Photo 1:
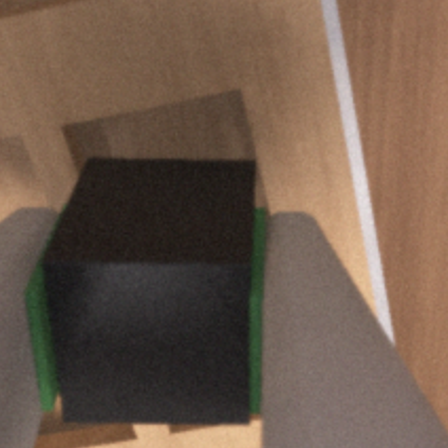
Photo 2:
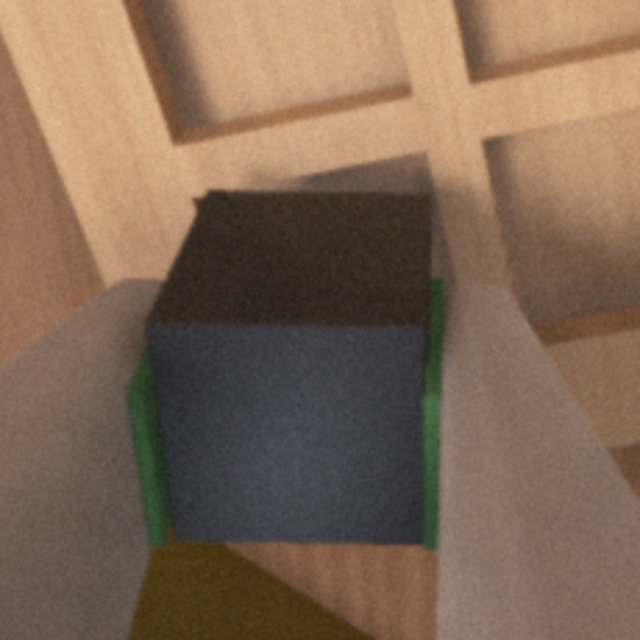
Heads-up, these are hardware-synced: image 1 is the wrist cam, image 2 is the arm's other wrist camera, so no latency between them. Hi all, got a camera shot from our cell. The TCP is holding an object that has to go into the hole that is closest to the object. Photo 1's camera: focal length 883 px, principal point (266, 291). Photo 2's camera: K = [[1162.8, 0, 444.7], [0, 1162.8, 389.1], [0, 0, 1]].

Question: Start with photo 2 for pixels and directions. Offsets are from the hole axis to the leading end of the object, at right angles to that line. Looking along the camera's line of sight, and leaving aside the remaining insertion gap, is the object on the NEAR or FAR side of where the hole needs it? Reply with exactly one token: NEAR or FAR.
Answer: NEAR
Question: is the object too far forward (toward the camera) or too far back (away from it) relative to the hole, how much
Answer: too far forward, 3 mm
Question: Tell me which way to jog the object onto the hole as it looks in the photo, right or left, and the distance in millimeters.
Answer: Right, 1 millimeter
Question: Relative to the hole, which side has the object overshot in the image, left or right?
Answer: Left
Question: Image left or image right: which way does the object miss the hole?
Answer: Image left
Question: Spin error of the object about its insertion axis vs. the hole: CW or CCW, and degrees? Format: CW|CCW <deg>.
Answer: CW 13
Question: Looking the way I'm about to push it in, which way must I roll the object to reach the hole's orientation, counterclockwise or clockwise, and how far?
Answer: Counterclockwise, 13°.
